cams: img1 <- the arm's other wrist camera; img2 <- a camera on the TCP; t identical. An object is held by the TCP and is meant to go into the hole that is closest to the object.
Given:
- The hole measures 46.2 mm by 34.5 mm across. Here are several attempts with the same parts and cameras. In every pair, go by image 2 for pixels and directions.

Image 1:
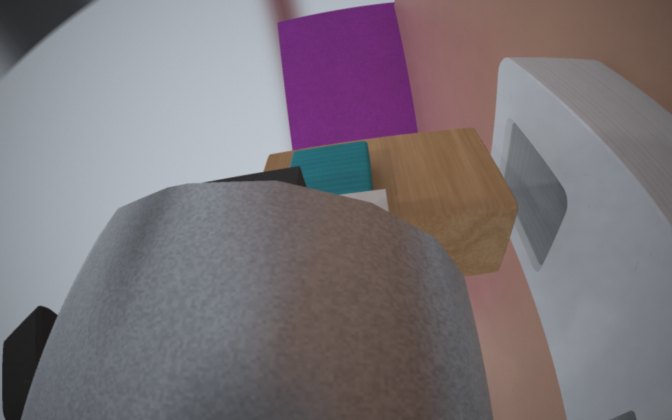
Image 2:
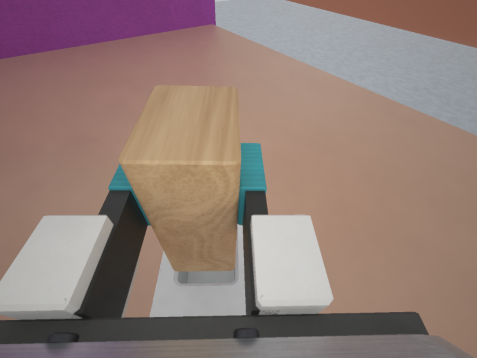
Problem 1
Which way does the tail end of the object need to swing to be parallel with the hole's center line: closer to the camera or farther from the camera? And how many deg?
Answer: 0°
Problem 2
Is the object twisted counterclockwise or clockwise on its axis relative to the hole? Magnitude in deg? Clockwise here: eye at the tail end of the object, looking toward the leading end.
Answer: 0°
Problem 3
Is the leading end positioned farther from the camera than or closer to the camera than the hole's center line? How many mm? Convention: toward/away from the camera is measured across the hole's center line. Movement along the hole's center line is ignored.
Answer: 0.0 mm
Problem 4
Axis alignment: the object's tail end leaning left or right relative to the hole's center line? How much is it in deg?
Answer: 0°
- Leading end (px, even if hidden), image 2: (206, 233)
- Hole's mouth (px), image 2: (208, 245)

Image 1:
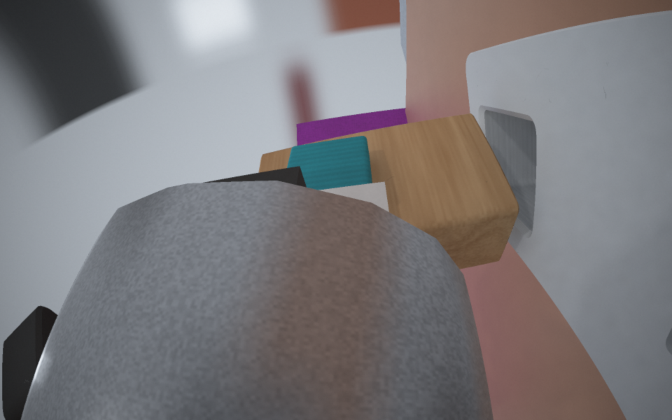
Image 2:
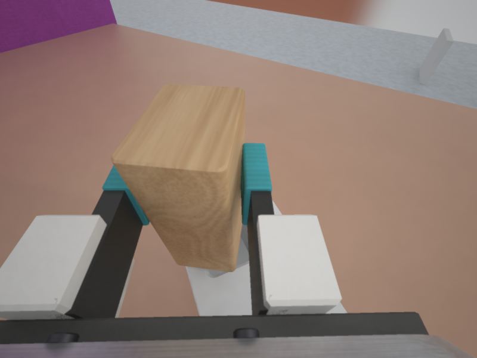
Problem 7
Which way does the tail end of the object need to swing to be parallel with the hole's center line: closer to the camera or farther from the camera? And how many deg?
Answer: 1° farther
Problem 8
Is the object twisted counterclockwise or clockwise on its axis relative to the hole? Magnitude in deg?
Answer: 32° clockwise
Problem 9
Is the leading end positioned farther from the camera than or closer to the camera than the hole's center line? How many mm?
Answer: 3.3 mm closer
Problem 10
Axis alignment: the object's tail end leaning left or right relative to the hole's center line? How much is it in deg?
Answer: 3° left
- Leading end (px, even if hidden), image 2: (213, 231)
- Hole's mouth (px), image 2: (224, 230)

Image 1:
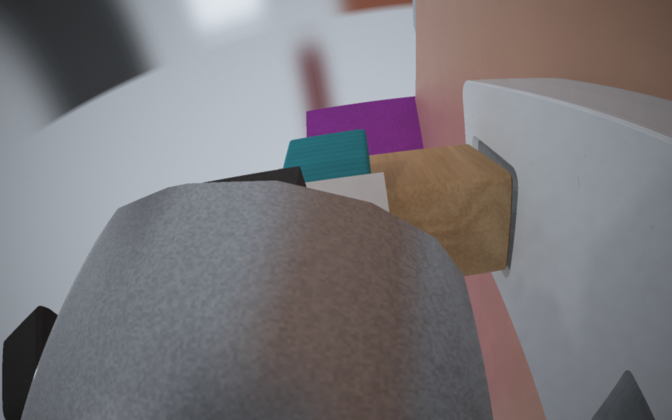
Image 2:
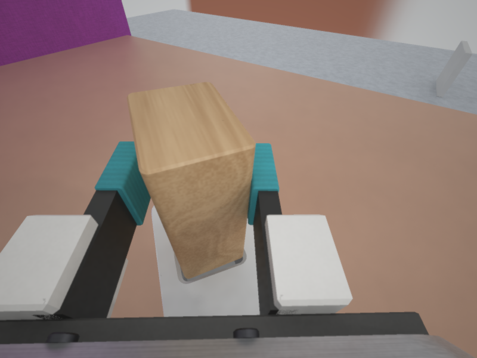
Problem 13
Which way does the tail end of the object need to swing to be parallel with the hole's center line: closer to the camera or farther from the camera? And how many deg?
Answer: 3° farther
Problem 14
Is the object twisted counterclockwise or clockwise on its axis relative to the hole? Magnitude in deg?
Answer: 2° counterclockwise
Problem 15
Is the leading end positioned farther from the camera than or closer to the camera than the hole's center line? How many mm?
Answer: 0.0 mm
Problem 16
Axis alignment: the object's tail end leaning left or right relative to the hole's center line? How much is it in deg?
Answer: 0°
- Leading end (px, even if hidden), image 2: (204, 233)
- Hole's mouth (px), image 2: (204, 234)
